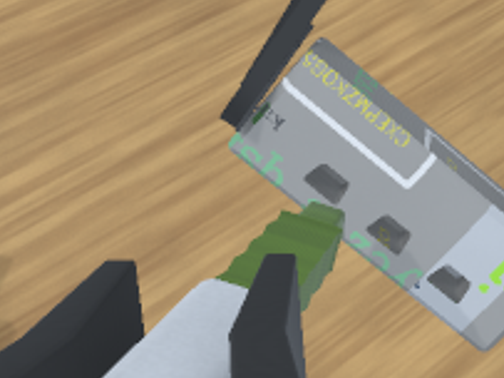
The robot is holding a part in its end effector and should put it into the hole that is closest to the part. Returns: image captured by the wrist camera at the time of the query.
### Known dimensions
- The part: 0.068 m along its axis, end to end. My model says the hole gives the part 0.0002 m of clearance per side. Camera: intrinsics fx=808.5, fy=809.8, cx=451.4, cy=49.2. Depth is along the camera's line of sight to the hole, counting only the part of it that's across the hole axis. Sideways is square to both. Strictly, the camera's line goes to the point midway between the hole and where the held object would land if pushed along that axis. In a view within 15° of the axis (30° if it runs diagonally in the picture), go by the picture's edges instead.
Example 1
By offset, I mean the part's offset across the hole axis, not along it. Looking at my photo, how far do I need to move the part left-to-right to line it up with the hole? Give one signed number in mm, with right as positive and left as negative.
-2.0 mm
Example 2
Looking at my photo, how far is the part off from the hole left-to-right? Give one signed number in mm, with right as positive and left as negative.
+2.0 mm
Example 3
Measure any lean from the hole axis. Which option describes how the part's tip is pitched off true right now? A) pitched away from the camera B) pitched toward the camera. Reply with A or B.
A
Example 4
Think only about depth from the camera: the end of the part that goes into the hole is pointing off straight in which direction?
Away from the camera
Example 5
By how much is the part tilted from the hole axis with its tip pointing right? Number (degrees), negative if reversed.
8
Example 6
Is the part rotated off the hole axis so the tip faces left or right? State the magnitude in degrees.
8 deg right
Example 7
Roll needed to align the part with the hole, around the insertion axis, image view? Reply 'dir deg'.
cw 27
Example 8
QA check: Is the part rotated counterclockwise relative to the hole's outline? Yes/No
Yes
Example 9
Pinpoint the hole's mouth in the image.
(328, 182)
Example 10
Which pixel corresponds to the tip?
(324, 218)
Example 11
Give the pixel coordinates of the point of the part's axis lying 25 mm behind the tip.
(280, 273)
